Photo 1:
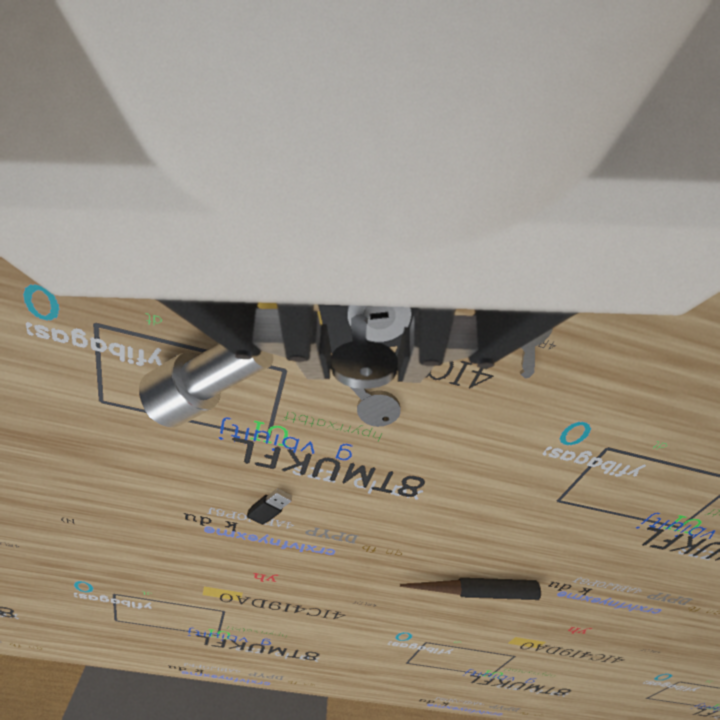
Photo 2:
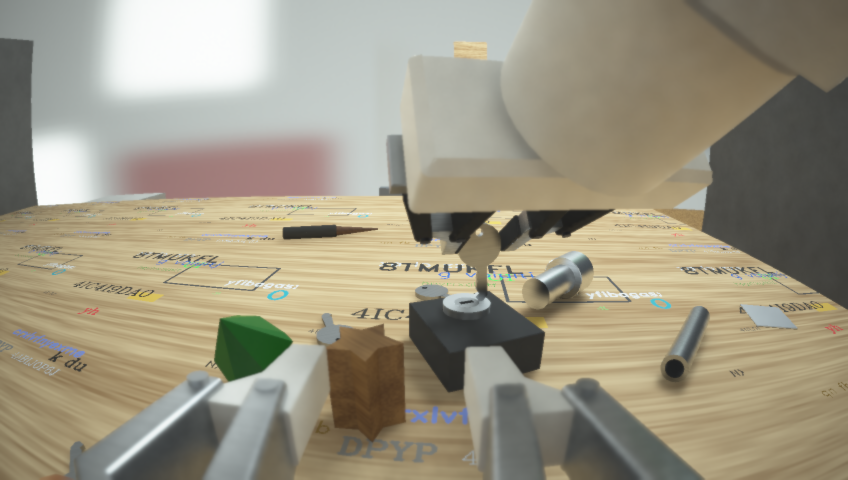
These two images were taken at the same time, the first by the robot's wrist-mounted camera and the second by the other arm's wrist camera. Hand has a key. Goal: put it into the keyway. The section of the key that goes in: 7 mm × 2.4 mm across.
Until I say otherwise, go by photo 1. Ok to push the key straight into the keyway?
Not yet. Tilt the key's rear end 4.5° left, pivoting on its tip. Roll it 9.1° counterclockwise, as seen from its rear end. Shift the key 7.9 mm right and 0.5 mm toward the camera. Then guide it straight in.

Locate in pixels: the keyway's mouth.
(379, 315)

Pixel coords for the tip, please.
(359, 316)

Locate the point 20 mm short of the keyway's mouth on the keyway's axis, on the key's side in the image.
(379, 344)

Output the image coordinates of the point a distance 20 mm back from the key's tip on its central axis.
(362, 345)

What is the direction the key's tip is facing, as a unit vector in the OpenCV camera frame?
[-0.06, -0.60, 0.80]

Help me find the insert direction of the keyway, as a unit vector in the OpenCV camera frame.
[0.02, -0.60, 0.80]

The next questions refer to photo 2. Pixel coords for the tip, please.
(480, 300)

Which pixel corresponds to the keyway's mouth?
(466, 302)

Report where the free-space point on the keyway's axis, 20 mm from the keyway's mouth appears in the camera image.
(468, 266)

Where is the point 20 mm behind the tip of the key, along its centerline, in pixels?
(479, 264)

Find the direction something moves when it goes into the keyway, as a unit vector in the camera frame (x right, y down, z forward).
[0.00, 0.97, 0.26]

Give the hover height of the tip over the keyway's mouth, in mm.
0.2 mm

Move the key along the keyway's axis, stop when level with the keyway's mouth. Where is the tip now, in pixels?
(480, 300)

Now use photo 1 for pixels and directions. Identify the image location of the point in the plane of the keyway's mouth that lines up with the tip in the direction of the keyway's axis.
(359, 316)

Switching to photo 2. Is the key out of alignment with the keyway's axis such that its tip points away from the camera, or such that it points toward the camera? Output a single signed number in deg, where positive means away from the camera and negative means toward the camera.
+1.7

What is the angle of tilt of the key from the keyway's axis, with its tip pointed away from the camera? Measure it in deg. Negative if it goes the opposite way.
+1.7

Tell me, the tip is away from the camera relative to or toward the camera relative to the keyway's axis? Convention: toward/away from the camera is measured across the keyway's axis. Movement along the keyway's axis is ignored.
away

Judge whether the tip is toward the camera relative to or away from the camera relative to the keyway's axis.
away
